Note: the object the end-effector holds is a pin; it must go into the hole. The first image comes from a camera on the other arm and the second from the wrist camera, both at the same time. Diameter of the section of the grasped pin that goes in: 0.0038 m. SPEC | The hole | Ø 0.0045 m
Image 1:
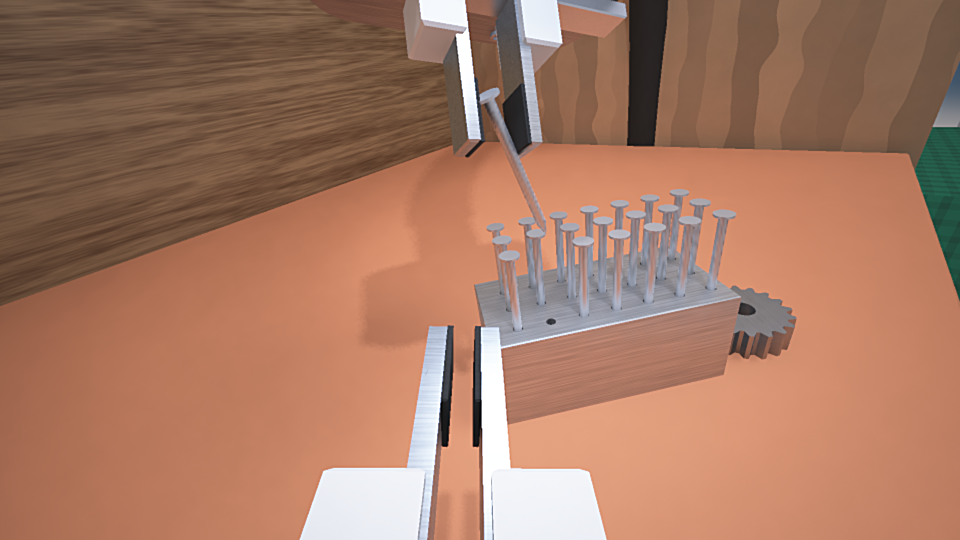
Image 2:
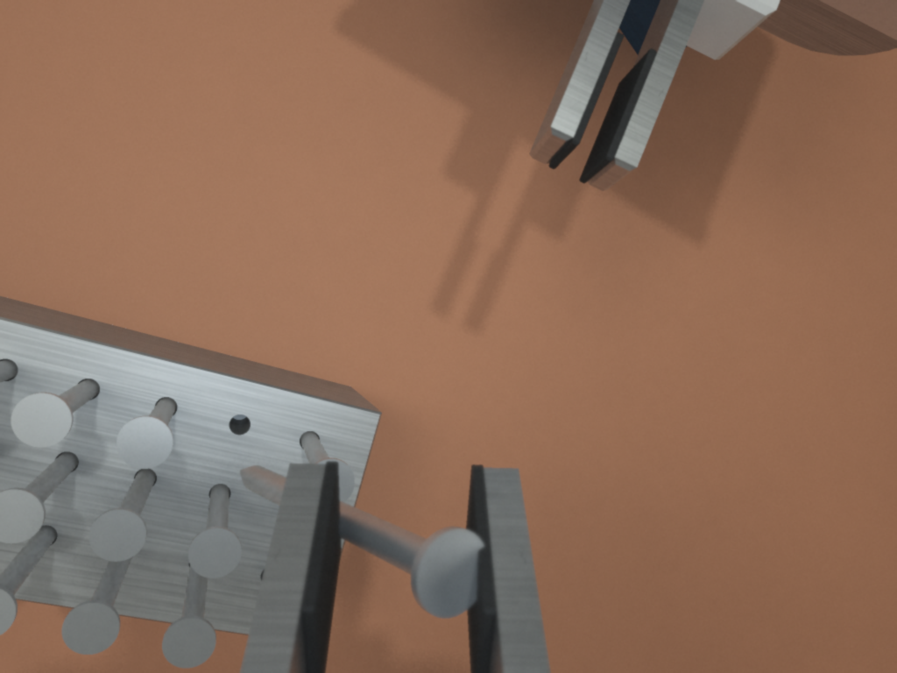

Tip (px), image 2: (241,471)
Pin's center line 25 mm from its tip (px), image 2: (310,504)
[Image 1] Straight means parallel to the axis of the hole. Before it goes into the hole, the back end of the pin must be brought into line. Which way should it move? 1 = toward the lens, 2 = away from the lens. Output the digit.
2
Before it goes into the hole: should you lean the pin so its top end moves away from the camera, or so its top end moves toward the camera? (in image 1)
away
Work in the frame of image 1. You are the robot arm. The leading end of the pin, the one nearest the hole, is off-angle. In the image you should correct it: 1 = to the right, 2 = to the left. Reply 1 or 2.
2
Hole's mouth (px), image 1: (551,321)
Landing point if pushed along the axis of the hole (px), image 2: (239,423)
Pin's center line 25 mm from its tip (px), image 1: (523,180)
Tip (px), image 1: (545,233)
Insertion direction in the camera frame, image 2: [-0.28, -0.06, 0.96]
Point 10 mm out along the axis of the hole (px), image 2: (240,433)
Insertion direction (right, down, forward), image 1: [0.13, 0.87, 0.47]
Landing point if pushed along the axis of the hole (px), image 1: (551,322)
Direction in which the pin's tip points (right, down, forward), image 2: [-0.58, -0.02, 0.81]
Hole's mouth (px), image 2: (239,424)
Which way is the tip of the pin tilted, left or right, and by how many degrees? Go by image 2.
Left, 19.8 degrees
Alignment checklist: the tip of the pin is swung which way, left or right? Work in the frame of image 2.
left
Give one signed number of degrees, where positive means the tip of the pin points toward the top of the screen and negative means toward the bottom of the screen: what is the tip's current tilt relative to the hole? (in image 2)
-1.5
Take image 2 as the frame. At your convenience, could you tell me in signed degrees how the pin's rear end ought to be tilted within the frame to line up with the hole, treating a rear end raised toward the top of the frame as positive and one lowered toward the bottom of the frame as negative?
-1.5°
